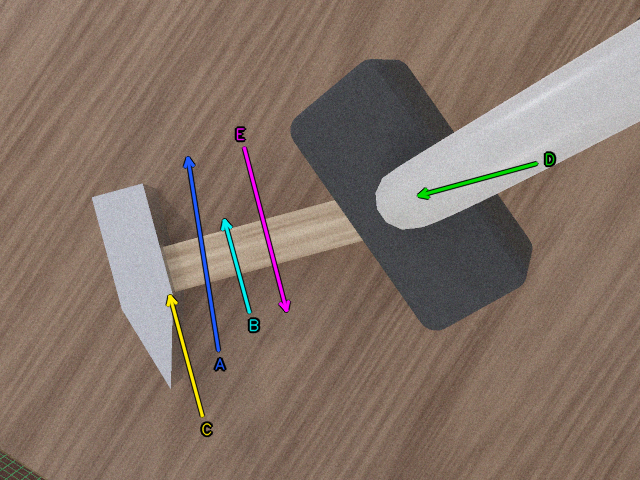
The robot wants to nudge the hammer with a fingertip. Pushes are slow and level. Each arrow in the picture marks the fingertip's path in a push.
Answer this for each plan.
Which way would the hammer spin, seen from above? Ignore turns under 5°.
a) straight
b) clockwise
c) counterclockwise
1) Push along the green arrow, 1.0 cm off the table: a
